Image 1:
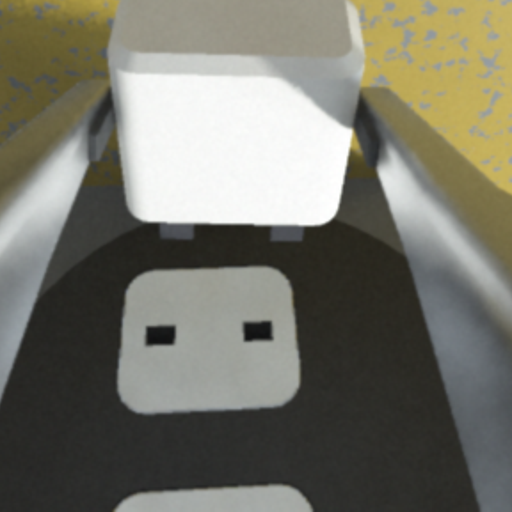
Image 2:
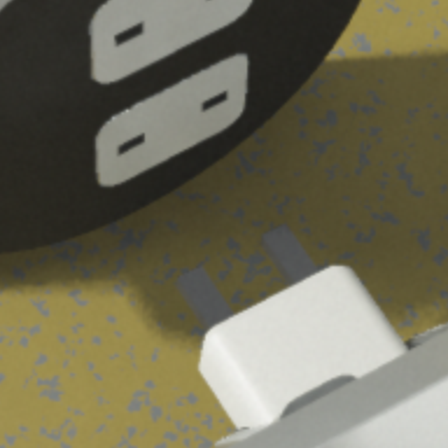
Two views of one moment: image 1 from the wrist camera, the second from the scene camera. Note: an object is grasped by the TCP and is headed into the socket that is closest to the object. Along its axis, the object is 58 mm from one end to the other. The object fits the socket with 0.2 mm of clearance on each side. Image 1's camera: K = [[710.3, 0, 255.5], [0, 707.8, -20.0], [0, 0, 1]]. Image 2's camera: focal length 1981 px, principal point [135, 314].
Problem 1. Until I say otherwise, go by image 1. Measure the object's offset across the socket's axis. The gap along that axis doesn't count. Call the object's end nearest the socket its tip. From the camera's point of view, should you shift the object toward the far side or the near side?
The near side
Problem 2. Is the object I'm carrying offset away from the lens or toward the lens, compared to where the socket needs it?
It's offset away from the lens.
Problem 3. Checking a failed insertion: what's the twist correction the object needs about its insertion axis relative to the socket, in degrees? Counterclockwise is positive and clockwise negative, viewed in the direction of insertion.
3°
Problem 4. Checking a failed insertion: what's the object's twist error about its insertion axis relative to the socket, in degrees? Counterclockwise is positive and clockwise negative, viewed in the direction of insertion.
-3°
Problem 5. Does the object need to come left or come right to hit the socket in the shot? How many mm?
Left, 4.5 mm
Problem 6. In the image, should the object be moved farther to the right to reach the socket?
No
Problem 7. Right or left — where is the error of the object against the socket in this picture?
Right
